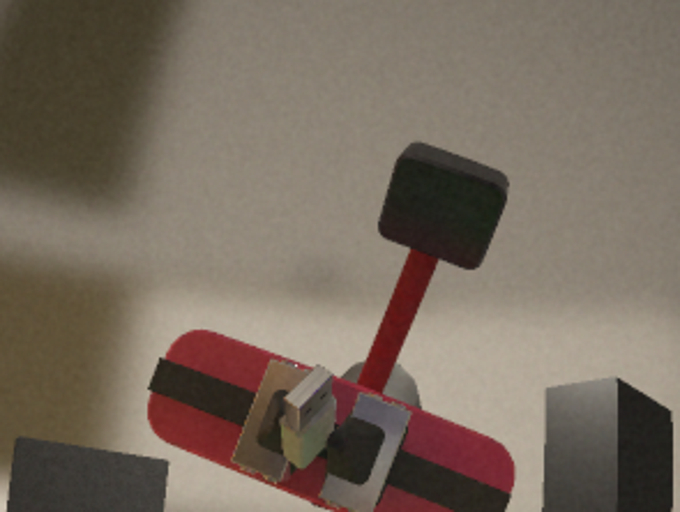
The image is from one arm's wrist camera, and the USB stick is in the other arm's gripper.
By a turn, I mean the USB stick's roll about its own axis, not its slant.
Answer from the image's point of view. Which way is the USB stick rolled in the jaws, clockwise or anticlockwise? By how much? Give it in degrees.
clockwise, 18°
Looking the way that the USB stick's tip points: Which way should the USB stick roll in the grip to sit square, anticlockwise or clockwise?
clockwise
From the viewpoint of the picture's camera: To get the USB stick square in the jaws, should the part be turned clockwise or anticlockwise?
anticlockwise
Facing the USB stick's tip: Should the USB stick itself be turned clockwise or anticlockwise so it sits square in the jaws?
anticlockwise
